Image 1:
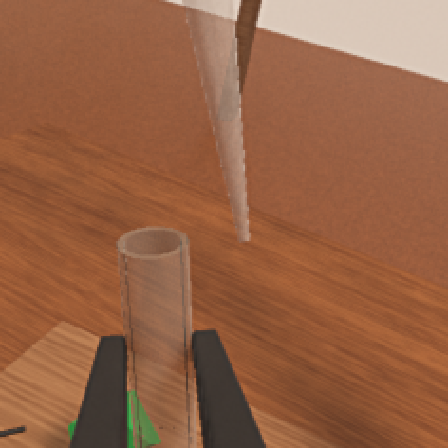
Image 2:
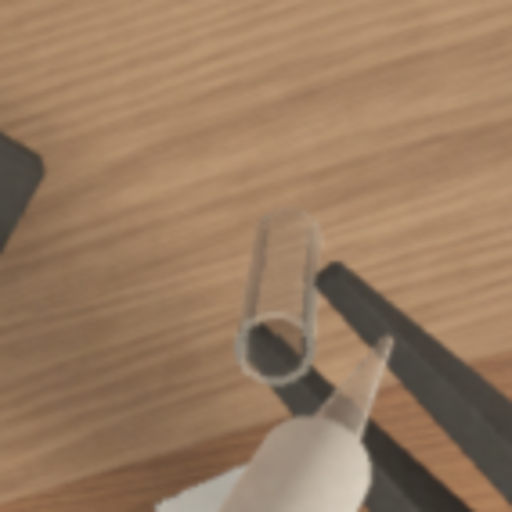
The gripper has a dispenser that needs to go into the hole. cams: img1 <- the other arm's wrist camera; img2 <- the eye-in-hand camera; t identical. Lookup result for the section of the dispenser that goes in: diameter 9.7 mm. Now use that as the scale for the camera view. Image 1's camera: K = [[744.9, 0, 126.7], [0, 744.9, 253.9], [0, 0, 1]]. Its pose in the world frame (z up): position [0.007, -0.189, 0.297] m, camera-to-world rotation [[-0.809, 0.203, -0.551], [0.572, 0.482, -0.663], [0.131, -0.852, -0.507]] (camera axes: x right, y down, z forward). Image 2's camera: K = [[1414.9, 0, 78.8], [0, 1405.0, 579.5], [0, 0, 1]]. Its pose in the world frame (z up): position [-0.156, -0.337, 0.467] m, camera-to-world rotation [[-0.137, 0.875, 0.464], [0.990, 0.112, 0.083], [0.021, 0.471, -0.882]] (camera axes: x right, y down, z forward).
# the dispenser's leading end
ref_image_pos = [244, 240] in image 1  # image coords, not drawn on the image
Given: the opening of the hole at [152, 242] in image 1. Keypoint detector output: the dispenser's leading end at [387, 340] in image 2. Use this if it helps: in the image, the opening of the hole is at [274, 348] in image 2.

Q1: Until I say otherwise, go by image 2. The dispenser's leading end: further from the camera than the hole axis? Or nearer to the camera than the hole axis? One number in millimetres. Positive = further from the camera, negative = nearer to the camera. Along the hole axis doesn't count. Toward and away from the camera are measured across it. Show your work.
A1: Image 2: tip at [387, 340], hole at [274, 348]
Image 1: tip at [244, 240], hole at [152, 242]
Let g be the gap along the axis, d the offset away from image 2's camera, and s the offset to the right in image 2
s ≈ 19.5 mm
In image 2 it looks -3.3 mm out along the axis: 0.42 g + 0.91 d - 0.08 s = -3.3
In image 1 it looks -0.7 mm out along the axis: 0.9 g - 0.32 d - 0.31 s = -0.7
Solving: g = 4.5 mm, d = -4.0 mm
So: -4.0

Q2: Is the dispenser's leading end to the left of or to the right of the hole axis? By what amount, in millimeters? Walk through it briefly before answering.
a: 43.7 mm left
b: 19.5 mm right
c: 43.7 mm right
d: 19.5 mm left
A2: Tip at [387, 340], hole at [274, 348]
Gap along the axis ≈ 4.5 mm
Pushed straight in, it lands at [386, 329]
Its miss has a component of 111.3 px to the right
Scale that way ≈ 5.7 px/mm
Offset = 111.3 / 5.7 = 19.5 mm
So: b

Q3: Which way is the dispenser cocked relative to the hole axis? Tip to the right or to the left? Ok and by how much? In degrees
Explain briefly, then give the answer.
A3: Tip at [387, 340]
50 mm back along its center line: [318, 460]
If it were straight, that would be at [392, 483]
The difference has a component of 75.1 px to the left
At about 7.02 px/mm, that's 75.1 / 7.02 = 10.7 mm
Its back end leans asin(10.7 / 50) = 12° that way, so its tip points to the right
So: 12° right

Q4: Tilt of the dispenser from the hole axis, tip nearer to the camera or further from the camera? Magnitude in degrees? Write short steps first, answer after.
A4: Tip at [387, 340]
50 mm back along its center line: [318, 460]
If it were straight, that would be at [392, 483]
The difference has a component of 17.0 px nearer to the camera
At about 5.99 px/mm, that's 17.0 / 5.99 = 2.8 mm
Its back end leans asin(2.8 / 50) = 3° that way, so its tip points further from the camera
So: 3° further
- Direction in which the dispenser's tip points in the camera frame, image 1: [0.19, 0.94, 0.27]
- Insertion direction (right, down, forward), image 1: [0.07, 0.89, 0.46]
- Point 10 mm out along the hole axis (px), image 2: [271, 372]
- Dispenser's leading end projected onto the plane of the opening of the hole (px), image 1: [244, 261]
